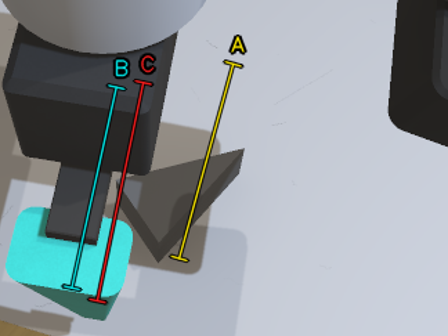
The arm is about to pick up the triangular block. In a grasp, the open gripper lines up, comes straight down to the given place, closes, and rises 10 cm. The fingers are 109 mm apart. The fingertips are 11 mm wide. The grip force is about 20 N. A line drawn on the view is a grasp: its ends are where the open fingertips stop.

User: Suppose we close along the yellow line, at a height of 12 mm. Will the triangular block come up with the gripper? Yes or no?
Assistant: Yes
